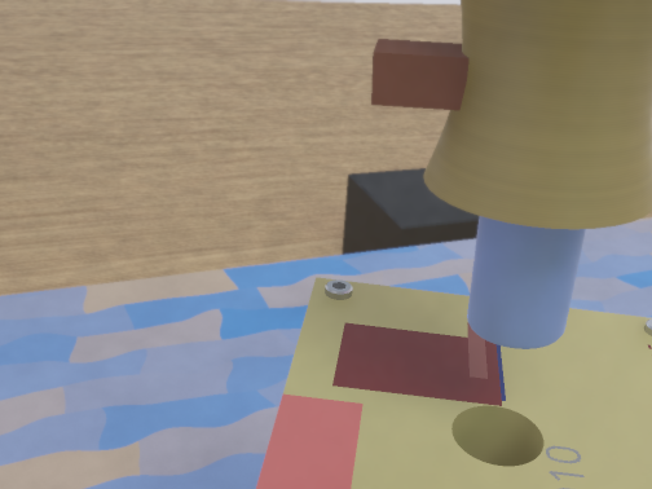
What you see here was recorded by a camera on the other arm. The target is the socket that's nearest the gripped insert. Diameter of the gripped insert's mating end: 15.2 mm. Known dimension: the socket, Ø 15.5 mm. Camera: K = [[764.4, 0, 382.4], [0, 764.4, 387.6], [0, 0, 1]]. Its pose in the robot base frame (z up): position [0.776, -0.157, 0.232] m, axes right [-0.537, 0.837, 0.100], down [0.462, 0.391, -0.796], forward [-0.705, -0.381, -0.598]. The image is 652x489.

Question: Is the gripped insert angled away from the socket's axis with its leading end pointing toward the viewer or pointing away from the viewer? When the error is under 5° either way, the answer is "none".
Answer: none
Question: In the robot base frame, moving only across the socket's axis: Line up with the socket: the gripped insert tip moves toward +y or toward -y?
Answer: +y
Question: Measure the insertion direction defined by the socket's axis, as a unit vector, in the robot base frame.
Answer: [0.00, 0.00, -1.00]
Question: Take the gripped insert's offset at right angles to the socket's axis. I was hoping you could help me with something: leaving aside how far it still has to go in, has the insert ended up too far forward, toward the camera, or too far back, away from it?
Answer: back
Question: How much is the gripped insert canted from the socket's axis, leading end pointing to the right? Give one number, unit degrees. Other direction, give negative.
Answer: 4
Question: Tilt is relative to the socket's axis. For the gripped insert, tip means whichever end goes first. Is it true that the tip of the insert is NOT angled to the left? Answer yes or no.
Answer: yes
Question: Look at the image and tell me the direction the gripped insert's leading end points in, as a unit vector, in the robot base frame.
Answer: [0.00, 0.07, -1.00]
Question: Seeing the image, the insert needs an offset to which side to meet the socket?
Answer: The right
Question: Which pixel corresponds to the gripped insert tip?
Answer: (515, 324)
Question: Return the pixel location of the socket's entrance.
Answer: (497, 434)
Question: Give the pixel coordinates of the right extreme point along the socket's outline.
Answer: (543, 446)
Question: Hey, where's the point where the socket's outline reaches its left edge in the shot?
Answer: (452, 423)
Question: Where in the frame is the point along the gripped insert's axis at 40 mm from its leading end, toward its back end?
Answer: (560, 48)
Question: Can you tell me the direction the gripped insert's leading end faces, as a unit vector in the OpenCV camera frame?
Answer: [-0.04, 0.82, 0.57]
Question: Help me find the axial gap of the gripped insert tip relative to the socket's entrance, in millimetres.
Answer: 19.5 mm
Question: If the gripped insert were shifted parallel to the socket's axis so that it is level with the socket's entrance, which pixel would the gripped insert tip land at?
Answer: (492, 421)
